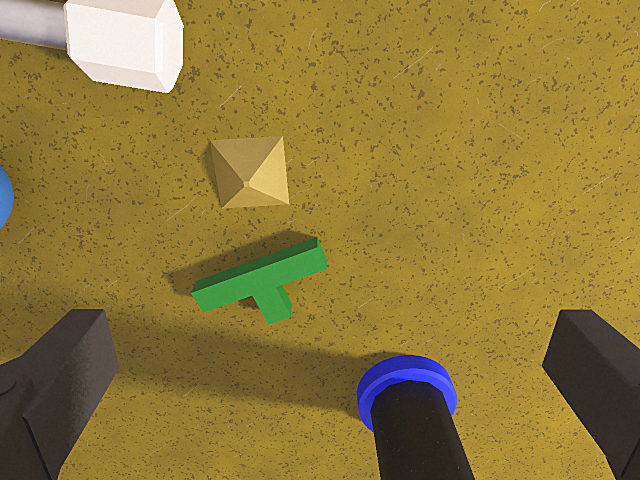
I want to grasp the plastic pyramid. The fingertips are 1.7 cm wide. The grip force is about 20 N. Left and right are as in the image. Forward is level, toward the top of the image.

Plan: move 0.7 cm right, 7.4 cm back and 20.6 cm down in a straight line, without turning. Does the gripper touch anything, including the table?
No
